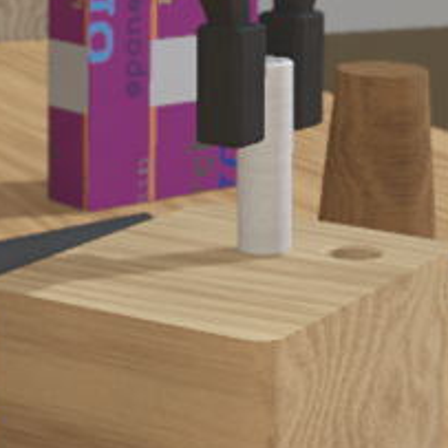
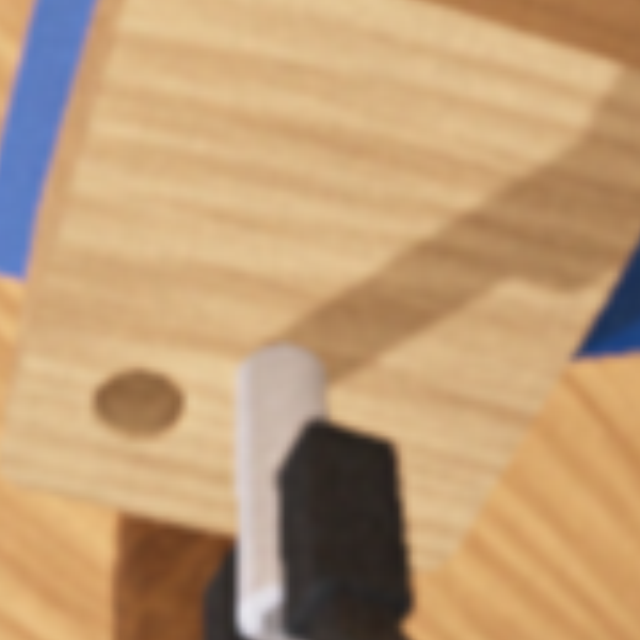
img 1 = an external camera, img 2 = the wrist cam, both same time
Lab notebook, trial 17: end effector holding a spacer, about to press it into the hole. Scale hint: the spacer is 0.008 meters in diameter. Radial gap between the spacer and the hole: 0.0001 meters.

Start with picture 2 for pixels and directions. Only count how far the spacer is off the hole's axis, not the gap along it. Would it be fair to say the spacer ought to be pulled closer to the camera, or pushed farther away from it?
pushed

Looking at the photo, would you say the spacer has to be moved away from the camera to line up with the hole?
Yes

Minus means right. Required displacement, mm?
12.5 mm

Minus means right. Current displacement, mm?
-12.5 mm

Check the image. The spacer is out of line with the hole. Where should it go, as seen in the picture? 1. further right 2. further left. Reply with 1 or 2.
2
